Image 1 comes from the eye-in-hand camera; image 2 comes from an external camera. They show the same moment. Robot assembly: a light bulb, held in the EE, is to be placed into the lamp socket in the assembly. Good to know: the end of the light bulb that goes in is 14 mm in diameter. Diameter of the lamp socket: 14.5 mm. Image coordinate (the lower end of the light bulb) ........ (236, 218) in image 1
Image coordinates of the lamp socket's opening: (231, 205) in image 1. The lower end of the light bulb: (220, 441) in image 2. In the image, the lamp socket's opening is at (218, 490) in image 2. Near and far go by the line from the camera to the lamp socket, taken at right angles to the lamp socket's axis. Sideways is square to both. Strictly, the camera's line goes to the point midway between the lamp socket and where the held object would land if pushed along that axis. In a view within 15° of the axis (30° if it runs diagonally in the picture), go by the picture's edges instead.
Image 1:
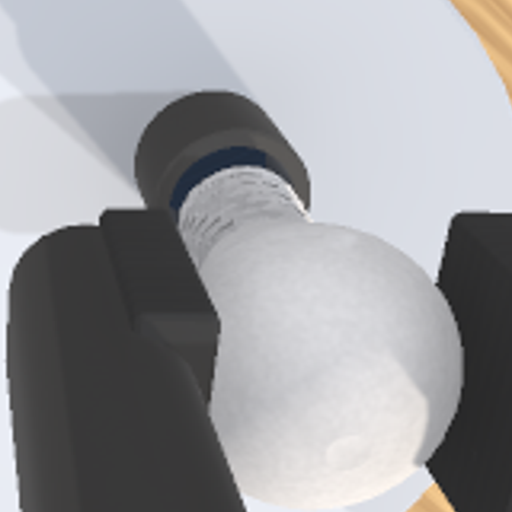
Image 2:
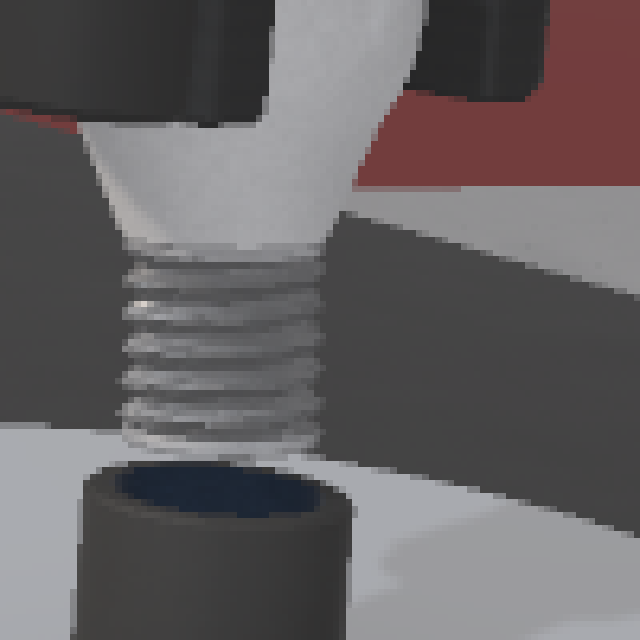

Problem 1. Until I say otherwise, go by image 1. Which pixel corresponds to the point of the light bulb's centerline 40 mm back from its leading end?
(336, 429)

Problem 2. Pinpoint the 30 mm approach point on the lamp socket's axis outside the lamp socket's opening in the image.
(300, 328)

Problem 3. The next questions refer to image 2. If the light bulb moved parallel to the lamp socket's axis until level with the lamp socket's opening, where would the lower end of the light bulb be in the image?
(216, 489)

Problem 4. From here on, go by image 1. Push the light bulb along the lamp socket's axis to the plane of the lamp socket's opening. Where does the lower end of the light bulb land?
(230, 207)

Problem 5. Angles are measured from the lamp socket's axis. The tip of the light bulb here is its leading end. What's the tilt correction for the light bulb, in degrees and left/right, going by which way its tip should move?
1.8° left

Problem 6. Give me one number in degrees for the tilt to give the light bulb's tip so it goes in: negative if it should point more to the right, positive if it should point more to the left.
+1.8°

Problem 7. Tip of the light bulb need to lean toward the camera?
No
